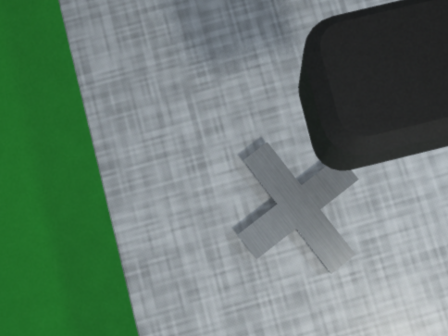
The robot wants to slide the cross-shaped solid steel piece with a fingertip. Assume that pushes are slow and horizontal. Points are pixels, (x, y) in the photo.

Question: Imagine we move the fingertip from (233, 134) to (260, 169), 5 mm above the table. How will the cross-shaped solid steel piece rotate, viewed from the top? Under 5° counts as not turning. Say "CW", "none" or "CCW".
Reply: none
